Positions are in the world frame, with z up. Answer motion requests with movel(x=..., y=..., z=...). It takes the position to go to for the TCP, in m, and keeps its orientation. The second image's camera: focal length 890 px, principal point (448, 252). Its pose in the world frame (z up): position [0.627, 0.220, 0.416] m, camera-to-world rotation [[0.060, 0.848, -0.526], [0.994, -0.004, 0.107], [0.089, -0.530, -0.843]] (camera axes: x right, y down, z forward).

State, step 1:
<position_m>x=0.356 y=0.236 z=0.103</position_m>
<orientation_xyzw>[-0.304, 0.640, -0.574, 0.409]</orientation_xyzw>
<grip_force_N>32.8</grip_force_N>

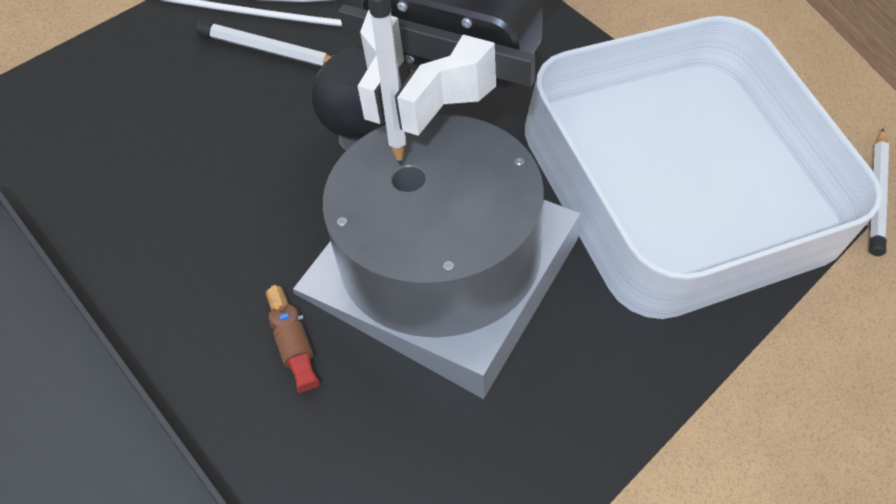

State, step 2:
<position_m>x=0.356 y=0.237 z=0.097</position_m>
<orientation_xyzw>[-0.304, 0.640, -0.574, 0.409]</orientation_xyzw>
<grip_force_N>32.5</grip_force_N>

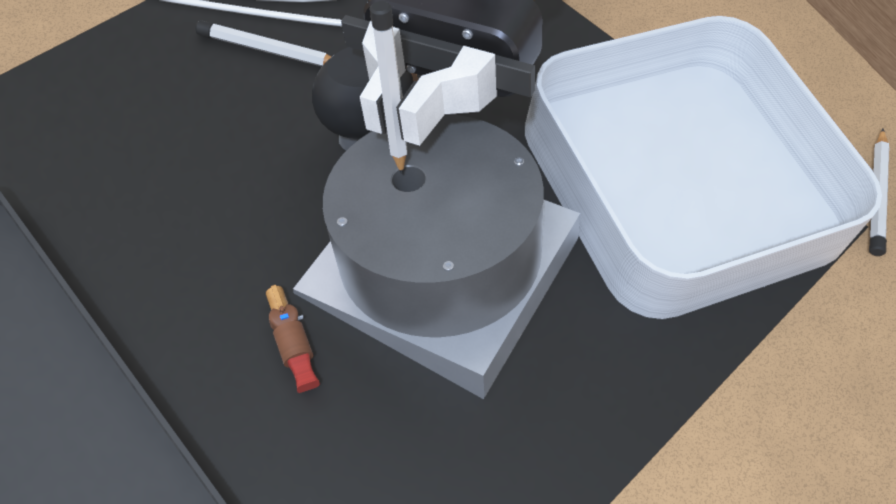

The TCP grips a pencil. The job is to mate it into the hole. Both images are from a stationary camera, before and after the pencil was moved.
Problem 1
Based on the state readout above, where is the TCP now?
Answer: x=0.356 y=0.237 z=0.097

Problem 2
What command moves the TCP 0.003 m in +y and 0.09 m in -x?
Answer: movel(x=0.266, y=0.240, z=0.097)
